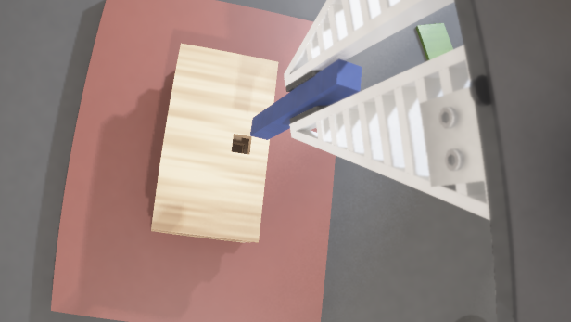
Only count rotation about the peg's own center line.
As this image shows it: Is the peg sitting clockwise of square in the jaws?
Yes

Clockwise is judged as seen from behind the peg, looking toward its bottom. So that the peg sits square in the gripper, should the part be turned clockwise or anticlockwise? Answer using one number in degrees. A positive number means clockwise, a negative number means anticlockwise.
-16
